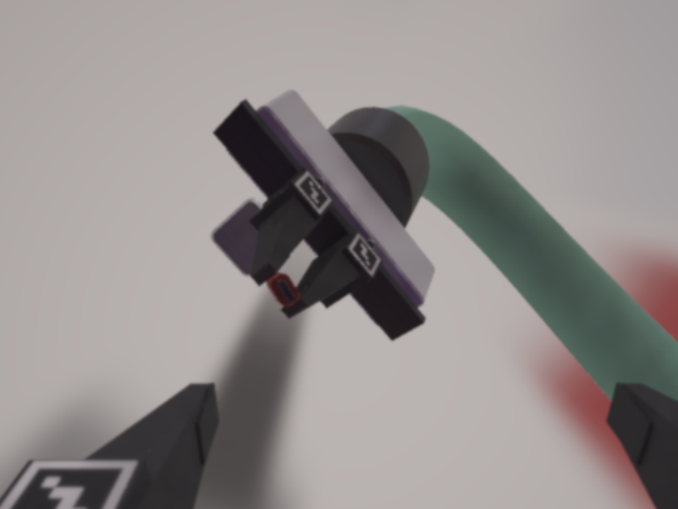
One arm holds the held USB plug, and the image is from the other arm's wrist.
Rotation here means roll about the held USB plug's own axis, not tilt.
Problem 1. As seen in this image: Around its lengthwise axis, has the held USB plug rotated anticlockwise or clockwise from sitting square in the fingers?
Clockwise
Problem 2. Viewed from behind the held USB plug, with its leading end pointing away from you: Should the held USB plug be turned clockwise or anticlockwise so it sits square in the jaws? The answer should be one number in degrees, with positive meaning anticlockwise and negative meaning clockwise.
-10.5
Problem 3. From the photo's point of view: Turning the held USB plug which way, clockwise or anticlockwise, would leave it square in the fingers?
Anticlockwise
